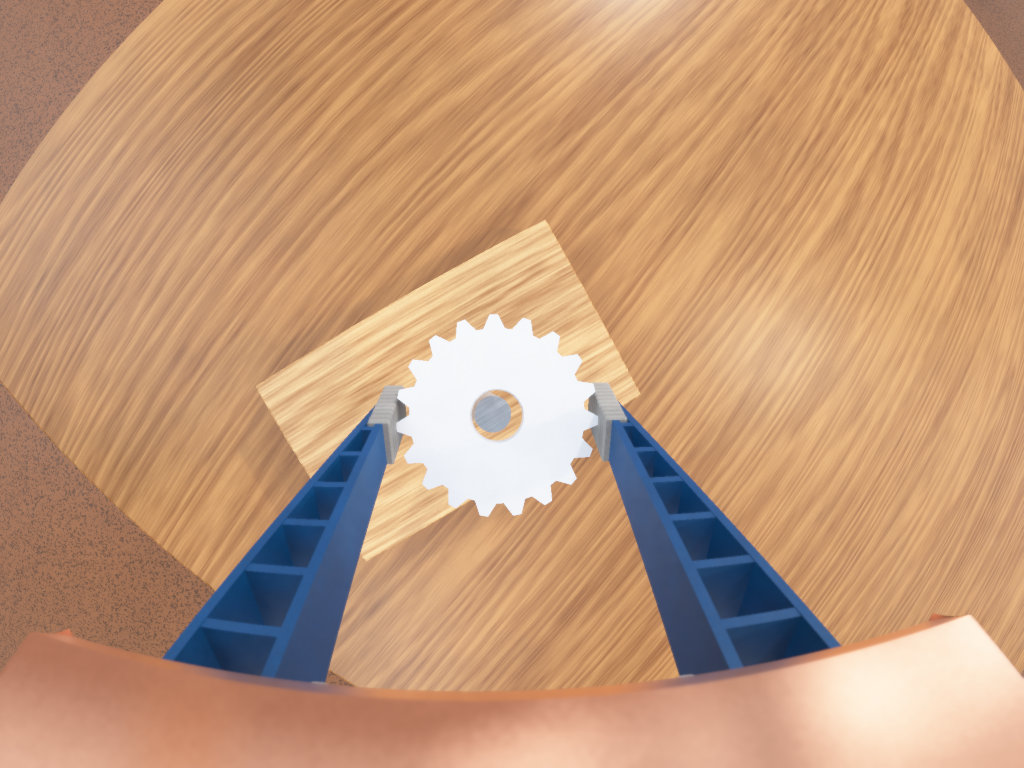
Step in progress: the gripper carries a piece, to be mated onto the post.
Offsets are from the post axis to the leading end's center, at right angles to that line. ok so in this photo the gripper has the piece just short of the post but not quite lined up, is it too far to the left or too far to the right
too far to the left
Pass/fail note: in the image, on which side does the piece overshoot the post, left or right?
Left
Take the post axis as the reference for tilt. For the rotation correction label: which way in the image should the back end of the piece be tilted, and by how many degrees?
Right, 9°
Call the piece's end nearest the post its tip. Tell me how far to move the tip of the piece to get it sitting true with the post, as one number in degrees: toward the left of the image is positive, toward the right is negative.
9°
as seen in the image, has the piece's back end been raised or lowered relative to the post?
it's been raised.
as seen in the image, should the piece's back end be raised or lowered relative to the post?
it should be lowered.
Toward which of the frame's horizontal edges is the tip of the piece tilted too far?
Toward the bottom edge
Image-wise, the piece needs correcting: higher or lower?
Lower
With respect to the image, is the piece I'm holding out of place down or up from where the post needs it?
up
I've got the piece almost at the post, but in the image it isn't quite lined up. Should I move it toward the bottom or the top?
bottom
